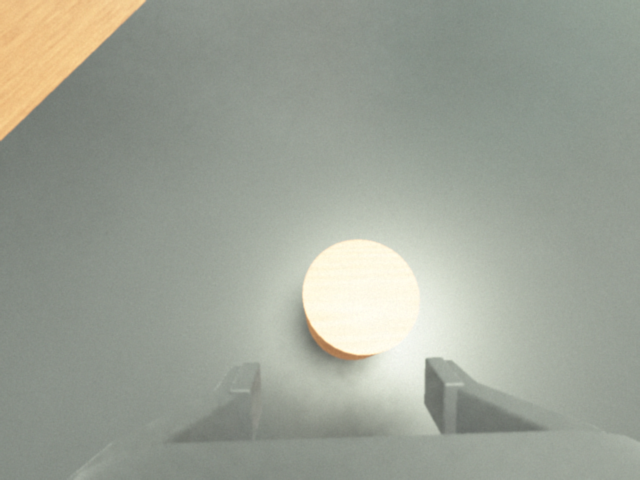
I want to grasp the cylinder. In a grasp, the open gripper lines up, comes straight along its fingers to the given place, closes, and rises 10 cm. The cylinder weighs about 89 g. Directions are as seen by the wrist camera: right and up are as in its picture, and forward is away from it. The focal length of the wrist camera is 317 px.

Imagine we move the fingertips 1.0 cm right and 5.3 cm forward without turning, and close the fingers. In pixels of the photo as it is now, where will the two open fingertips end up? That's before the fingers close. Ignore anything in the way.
[297, 342] and [411, 339]

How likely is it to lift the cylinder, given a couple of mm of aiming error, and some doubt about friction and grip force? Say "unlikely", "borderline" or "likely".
borderline
